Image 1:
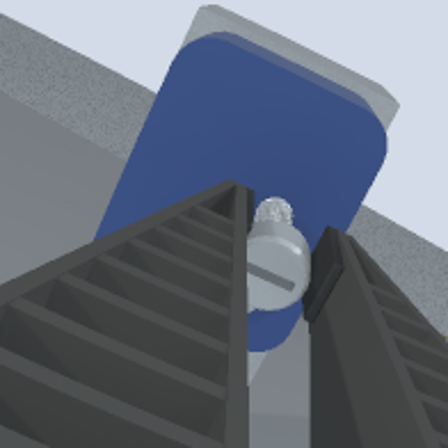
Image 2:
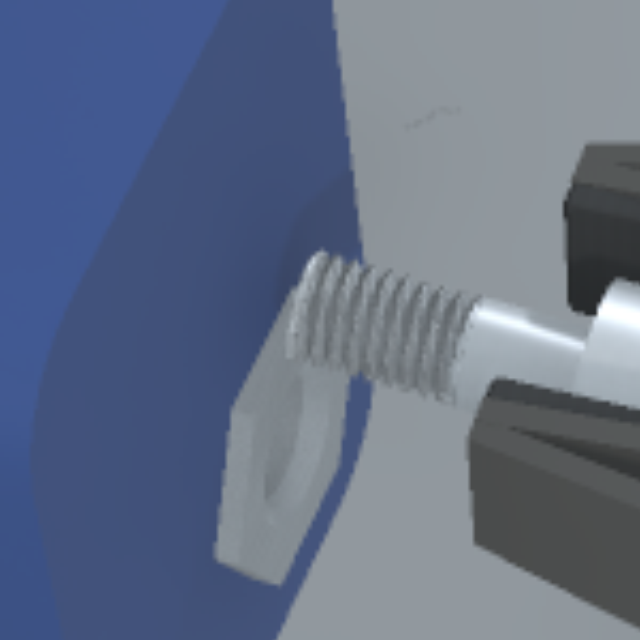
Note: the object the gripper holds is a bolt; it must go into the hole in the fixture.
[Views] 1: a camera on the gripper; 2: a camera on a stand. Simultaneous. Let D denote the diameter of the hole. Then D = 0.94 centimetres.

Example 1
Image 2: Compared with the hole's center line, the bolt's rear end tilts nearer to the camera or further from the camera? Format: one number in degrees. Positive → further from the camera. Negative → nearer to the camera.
7
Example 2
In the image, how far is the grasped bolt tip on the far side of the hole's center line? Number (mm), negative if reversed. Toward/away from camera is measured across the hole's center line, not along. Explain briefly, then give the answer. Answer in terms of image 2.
Image 2: tip at (302, 303), hole at (298, 441)
Image 1: tip at (274, 214), hole at (241, 268)
Let g be the gap along the axis, d the offset away from image 2's camera, and s the offset downward in image 2
s ≈ -9.3 mm
In image 2 it looks -2.1 mm out along the axis: 0.96 g + 0.29 d = -2.1
In image 1 it looks -12.6 mm out along the axis: 0.35 g + 0.88 d + 0.32 s = -12.6
Solving: g = 1.3 mm, d = -11.4 mm
Final answer: -11.4
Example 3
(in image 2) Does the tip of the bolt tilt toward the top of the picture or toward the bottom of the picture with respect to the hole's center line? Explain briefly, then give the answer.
Tip at (302, 303)
20 mm back along its center line: (582, 385)
If it were straight, that would be at (579, 373)
The difference has a component of 10.4 px toward the bottom of the picture
At about 14.87 px/mm, that's 10.4 / 14.87 = 0.7 mm
Its rear end leans asin(0.7 / 20) = 2° that way, so its tip points toward the top of the picture
Final answer: Up
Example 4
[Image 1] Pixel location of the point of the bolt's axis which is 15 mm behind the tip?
(271, 244)
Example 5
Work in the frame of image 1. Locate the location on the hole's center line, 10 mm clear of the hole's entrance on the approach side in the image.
(237, 284)
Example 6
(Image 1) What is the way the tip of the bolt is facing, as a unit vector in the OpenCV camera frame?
[0.08, -0.42, 0.90]
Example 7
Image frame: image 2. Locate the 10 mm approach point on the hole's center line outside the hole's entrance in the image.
(431, 476)
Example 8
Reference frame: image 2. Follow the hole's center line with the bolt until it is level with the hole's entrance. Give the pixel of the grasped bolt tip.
(284, 298)
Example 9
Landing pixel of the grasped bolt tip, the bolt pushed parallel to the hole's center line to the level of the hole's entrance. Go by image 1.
(274, 212)
